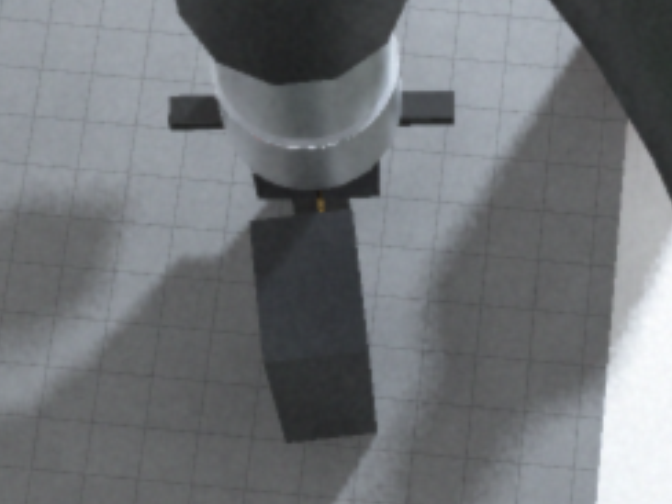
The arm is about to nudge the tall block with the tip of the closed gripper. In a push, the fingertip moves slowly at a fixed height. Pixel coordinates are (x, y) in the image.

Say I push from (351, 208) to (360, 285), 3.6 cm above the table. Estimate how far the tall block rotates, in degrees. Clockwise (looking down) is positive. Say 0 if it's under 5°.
6
